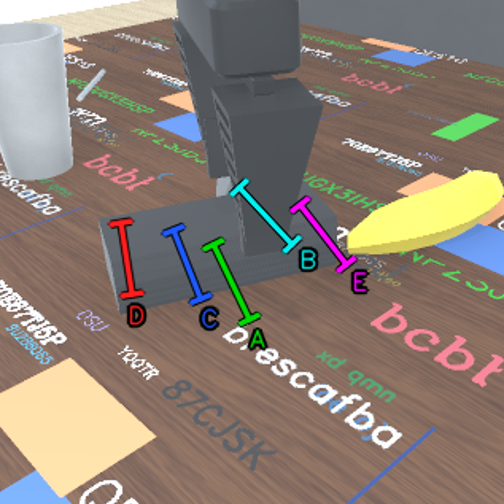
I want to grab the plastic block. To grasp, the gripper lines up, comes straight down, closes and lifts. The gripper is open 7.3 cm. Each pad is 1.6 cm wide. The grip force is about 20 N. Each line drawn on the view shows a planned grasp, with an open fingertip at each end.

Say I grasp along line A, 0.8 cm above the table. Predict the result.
A finger hits the plastic block on the way in.
